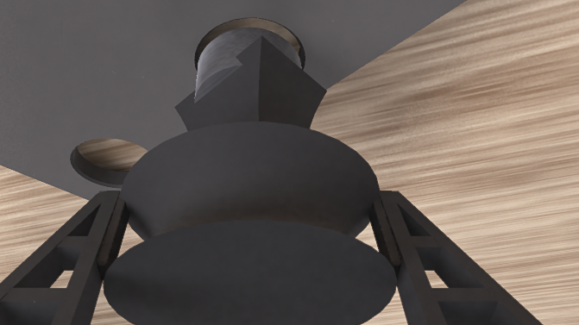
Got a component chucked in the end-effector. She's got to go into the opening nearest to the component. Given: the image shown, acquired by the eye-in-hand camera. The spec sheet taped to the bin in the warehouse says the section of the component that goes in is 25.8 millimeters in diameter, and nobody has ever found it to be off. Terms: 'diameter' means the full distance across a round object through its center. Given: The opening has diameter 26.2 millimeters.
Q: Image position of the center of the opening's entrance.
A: [249, 62]

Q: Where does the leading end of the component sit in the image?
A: [249, 68]

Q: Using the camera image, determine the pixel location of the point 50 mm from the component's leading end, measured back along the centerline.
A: [249, 242]

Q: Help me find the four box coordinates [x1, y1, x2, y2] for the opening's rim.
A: [197, 20, 301, 98]

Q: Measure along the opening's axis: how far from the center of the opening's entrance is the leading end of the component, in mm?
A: 2 mm

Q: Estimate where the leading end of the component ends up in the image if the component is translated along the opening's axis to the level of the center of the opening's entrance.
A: [249, 62]

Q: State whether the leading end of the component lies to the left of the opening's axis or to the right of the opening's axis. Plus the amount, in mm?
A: 0 mm

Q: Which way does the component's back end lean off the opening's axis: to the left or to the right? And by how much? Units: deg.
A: Left, 1°

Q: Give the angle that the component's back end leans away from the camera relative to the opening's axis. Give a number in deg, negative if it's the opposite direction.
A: -4
